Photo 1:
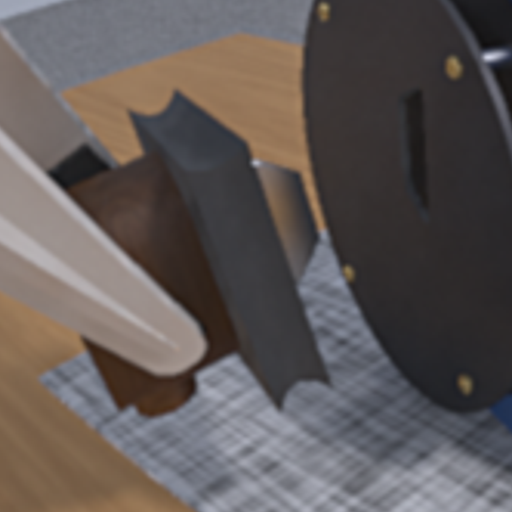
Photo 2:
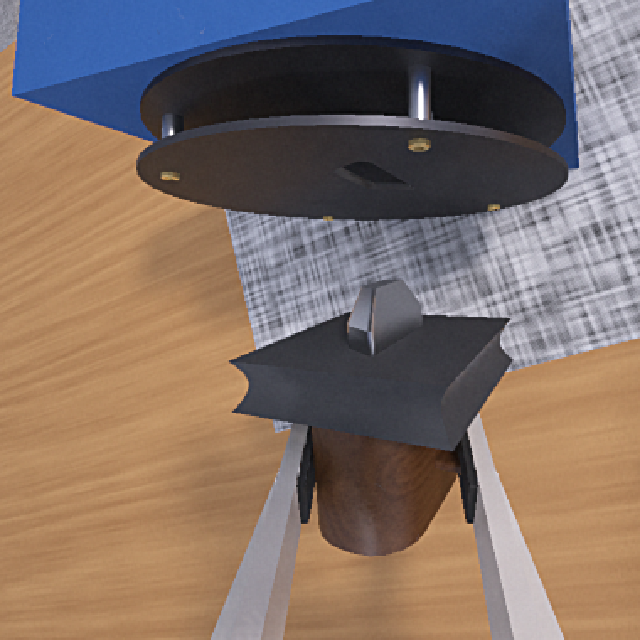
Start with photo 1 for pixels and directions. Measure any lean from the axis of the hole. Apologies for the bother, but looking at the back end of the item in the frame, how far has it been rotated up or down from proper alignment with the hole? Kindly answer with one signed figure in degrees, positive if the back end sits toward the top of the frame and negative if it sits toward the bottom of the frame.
-9°
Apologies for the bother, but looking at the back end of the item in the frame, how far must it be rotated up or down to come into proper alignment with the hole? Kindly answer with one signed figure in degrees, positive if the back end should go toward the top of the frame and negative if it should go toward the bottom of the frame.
+9°
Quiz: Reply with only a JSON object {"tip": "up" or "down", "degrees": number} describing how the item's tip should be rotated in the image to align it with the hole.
{"tip": "down", "degrees": 9}
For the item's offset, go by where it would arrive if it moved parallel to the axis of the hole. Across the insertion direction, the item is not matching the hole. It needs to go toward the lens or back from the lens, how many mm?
Toward the lens, 3.0 mm.
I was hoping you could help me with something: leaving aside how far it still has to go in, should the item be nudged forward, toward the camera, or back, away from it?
forward
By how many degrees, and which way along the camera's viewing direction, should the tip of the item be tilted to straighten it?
4° away from the camera
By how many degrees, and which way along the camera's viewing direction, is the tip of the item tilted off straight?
4° toward the camera
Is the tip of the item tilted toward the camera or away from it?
toward
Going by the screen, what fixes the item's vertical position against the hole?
Bring it higher
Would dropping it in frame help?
No
